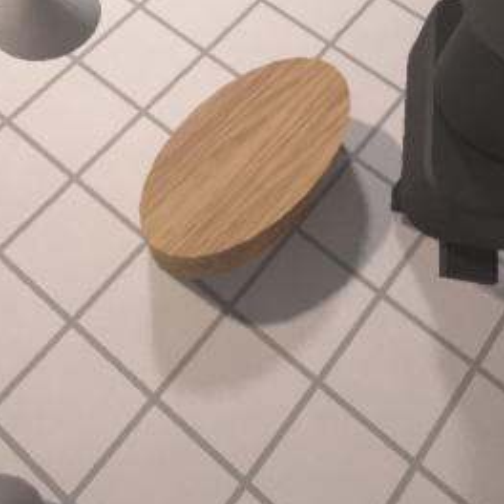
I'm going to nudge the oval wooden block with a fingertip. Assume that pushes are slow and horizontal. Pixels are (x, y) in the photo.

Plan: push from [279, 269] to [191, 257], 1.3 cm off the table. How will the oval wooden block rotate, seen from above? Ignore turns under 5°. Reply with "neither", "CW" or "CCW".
CW
